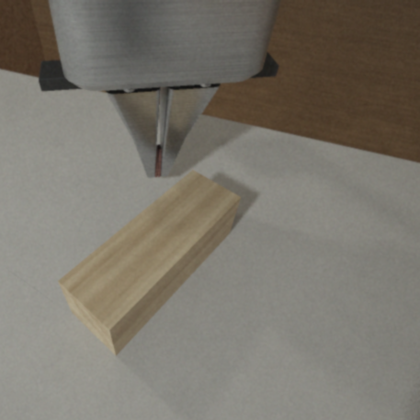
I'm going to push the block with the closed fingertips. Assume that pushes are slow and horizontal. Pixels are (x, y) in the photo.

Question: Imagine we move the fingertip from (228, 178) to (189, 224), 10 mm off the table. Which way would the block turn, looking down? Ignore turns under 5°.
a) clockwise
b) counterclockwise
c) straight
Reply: c
